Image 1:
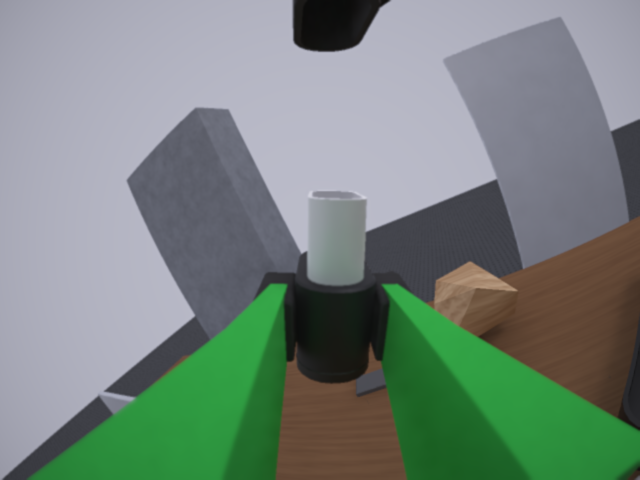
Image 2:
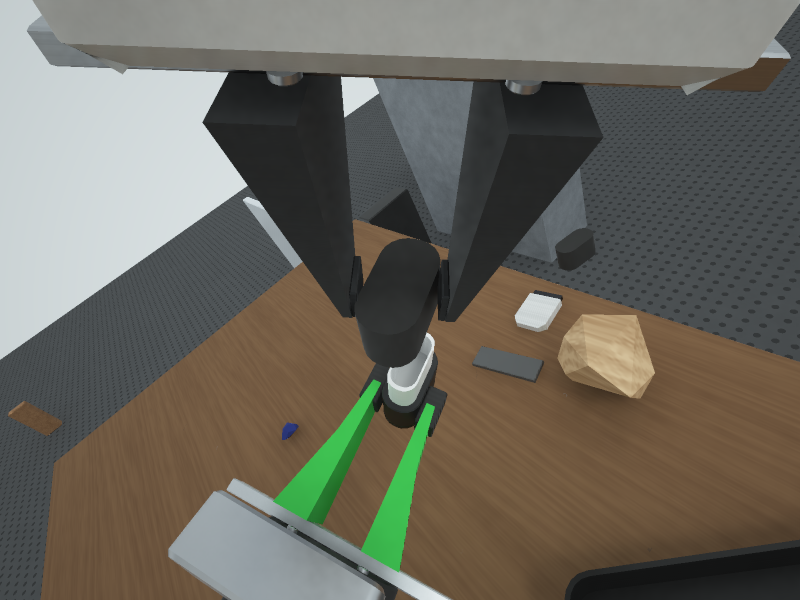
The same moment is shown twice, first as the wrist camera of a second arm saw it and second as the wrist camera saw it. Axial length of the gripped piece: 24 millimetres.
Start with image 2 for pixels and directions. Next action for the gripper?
Swing the gripped piece's rear end 2 deg right, pivoting on its leading end. Twist it 4 deg clockwise, as seen from its rear end. Shift the gripped piece 5 mm right and 6 mm away from the camera. Then push it straight on.
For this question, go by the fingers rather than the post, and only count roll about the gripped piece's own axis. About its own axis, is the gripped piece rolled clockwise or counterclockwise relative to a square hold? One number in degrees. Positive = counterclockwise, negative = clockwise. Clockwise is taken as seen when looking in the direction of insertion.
-18
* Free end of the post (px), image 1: [335, 194]
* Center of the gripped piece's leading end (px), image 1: [332, 25]
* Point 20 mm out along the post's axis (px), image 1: [336, 125]
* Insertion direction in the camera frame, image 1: [-0.01, 0.97, 0.23]
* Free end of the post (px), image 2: [411, 359]
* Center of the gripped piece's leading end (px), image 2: [401, 320]
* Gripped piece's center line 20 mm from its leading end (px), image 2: [399, 289]
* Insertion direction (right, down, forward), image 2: [0.00, 0.55, 0.83]
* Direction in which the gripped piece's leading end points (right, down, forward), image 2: [0.04, 0.57, 0.82]
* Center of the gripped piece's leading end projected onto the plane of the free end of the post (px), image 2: [401, 371]
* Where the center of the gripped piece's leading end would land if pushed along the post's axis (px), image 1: [330, 196]
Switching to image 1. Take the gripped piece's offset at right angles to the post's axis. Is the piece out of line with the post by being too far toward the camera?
Yes
